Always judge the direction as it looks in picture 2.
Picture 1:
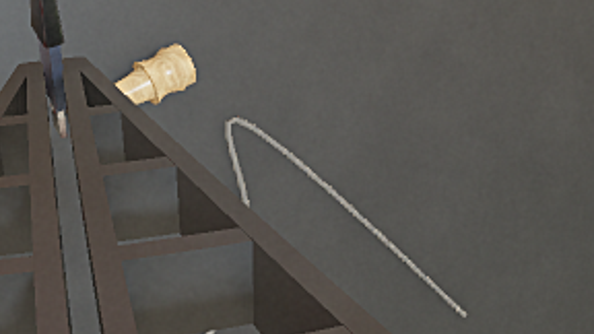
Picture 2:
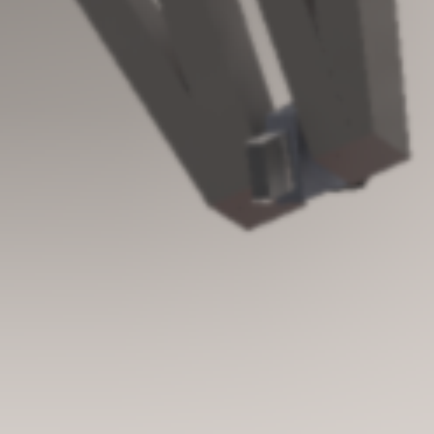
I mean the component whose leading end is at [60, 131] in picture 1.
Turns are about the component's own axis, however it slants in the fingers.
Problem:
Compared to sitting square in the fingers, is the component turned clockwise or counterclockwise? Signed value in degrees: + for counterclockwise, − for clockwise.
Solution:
-17
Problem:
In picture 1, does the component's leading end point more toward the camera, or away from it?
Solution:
away
